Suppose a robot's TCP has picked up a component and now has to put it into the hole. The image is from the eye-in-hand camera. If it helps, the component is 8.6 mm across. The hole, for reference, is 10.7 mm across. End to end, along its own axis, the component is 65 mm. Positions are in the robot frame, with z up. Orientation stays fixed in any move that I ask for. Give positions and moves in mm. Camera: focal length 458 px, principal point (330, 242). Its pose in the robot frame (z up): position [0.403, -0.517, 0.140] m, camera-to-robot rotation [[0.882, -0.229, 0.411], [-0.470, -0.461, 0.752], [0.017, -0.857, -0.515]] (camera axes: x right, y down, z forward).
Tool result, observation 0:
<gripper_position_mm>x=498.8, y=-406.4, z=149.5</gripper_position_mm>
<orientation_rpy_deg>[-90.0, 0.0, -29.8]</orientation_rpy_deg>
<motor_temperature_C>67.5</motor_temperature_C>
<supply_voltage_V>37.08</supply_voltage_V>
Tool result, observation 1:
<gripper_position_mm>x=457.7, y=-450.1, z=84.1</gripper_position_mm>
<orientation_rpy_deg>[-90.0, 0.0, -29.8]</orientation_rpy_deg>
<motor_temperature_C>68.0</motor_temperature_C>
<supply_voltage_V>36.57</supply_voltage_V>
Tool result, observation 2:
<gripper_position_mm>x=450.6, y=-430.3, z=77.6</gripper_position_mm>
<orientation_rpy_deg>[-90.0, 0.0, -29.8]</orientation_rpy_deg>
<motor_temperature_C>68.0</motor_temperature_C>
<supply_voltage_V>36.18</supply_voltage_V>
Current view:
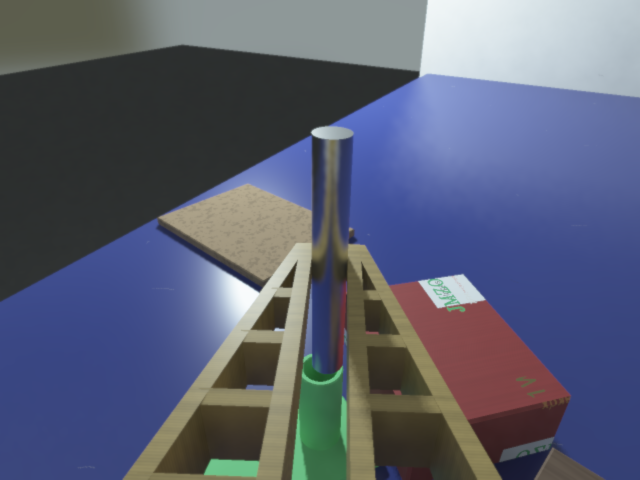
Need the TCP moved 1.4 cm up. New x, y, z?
x=450.6, y=-430.3, z=91.6
